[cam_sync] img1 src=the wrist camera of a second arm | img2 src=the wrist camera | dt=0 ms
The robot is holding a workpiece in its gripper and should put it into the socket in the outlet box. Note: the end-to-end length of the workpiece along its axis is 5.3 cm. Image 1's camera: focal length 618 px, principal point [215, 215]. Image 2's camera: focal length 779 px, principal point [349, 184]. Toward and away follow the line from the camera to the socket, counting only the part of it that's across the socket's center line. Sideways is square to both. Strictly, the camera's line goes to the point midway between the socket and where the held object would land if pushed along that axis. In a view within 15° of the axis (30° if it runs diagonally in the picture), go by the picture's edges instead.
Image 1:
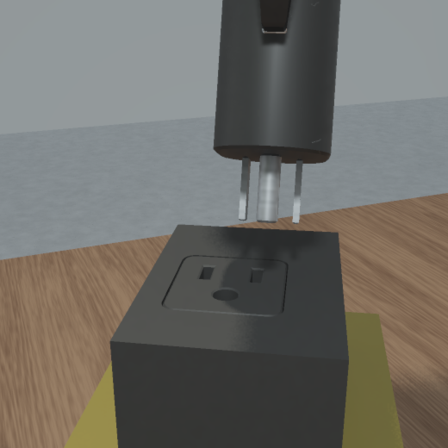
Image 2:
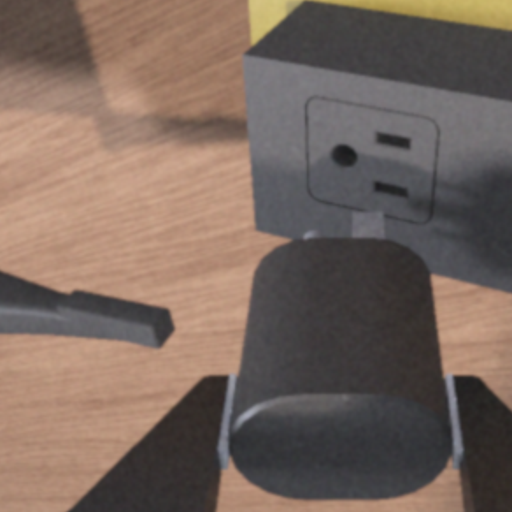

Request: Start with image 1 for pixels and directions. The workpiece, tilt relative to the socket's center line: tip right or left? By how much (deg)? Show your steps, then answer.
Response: Tip at [268, 222]
30 mm back along its center line: [276, 93]
If it were straight, that would be at [271, 92]
The difference has a component of 6.7 px right
At about 4.49 px/mm, that's 6.7 / 4.49 = 1.5 mm
Its rear end leans asin(1.5 / 30) = 3° that way, so its tip points left
Final answer: Left, 3°

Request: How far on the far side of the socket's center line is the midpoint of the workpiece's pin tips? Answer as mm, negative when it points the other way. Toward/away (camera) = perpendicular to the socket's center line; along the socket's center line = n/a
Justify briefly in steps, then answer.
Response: Image 1: tip at [268, 222], socket at [228, 282]
Image 2: tip at [342, 237], socket at [369, 162]
Let g be the gap along the axis, d the offset away from image 1's camera, and s the offset to the right in image 1
s ≈ 9.1 mm
In image 1 it looks 13.9 mm out along the axis: 0.89 g + 0.45 d - 0.02 s = 13.9
In image 2 it looks 3.9 mm across the axis (right is positive): 0.85 d + 0.52 s = 3.9
Solving: g = 16.3 mm, d = -1.0 mm
Final answer: -1.0

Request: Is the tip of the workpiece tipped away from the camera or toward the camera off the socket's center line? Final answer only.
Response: Toward

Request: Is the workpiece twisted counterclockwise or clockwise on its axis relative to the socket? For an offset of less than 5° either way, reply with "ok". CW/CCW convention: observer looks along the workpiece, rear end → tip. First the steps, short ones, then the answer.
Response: Across its tip, its midline runs from [237, 220] to [298, 224]
Matched to the socket, that would run from [237, 220] to [298, 224]
So it's rolled about 0°
Final answer: ok
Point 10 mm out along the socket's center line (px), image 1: [228, 244]
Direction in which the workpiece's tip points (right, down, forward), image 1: [-0.06, 1.00, 0.01]
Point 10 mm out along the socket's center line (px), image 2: [353, 186]
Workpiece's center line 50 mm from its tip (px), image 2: [340, 439]
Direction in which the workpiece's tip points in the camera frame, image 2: [0.00, -0.58, 0.82]
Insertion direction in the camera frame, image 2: [0.35, -0.53, 0.78]
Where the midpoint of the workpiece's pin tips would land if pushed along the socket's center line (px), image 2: [368, 196]
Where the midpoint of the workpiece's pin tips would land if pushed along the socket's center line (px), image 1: [266, 285]
